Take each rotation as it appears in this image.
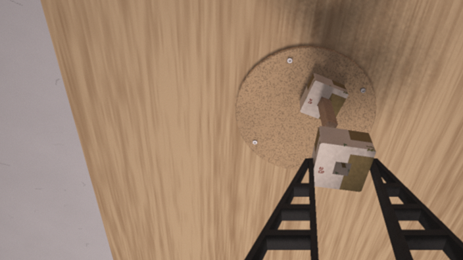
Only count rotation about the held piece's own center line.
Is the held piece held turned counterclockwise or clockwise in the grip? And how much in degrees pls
Clockwise, 10°
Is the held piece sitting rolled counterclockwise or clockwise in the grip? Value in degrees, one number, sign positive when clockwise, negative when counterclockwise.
10
